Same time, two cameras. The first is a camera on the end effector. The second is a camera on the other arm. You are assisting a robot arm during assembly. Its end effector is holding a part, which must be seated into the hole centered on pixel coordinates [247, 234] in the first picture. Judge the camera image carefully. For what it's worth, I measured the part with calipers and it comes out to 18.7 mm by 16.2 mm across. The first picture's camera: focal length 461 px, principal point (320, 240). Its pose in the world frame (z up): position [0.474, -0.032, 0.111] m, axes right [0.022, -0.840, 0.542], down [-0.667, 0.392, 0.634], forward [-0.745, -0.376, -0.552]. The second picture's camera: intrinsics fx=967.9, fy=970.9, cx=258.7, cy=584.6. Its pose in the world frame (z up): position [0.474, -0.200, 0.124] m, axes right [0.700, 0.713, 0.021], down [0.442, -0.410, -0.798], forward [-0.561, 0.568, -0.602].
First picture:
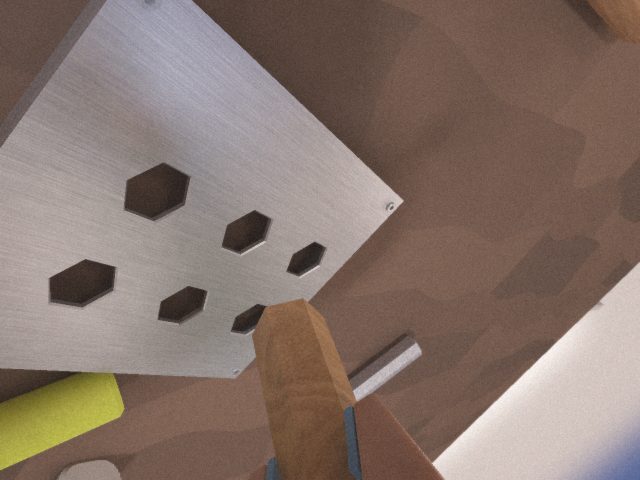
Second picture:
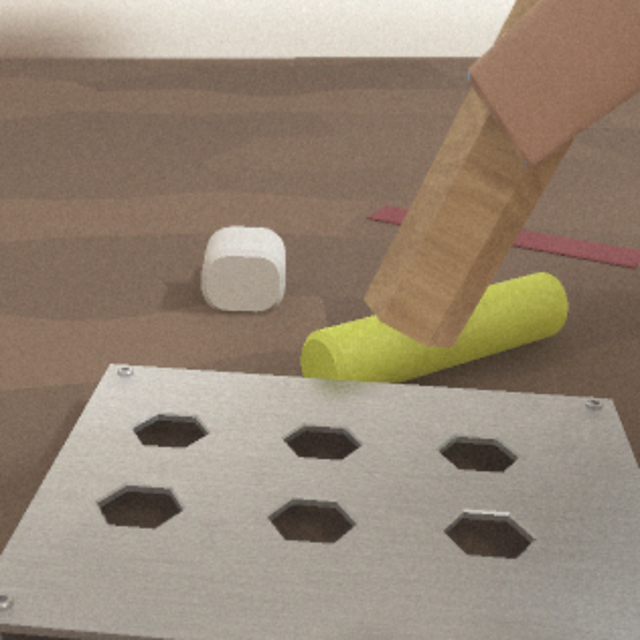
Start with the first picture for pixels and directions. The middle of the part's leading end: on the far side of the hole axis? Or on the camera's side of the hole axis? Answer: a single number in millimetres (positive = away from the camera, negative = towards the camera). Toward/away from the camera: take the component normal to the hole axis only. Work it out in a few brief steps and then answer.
The first picture: tip at (288, 326), hole at (247, 234)
The second picture: tip at (408, 323), hole at (312, 518)
Let g be the gap along the axis, d the offset away from the first picture's camera, and s the offset to the right in the first picture
s ≈ -5.7 mm
In the first picture it looks 24.9 mm out along the axis: 0.77 g + 0.64 d + 0.02 s = 24.9
In the second picture it looks 15.3 mm across the axis (right is positive): -0.92 d - 0.4 s = 15.3
Solving: g = 44.2 mm, d = -14.2 mm
So: -14.2
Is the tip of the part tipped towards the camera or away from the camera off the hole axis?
Away
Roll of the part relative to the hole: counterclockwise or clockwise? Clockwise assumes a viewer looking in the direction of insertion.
Clockwise
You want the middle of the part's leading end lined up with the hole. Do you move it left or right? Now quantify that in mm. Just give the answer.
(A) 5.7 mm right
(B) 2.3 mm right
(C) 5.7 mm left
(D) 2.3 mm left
A
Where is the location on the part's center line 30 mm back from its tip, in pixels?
(318, 428)
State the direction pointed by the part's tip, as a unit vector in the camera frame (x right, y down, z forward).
[-0.26, -0.53, 0.81]
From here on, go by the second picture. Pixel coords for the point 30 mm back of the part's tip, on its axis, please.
(495, 163)
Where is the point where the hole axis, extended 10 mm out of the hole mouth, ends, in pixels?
(314, 477)
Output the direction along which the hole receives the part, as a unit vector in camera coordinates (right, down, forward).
[-0.02, 0.80, 0.60]
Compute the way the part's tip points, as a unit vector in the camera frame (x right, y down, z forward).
[-0.41, 0.75, 0.53]
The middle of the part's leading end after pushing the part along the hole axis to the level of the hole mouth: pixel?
(384, 524)
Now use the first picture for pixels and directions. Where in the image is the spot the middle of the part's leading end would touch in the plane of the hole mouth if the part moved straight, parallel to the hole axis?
(215, 219)
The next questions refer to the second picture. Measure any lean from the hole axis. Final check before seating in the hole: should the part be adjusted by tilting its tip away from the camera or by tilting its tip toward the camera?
It should be adjusted by tilting its tip 5° away from the camera.
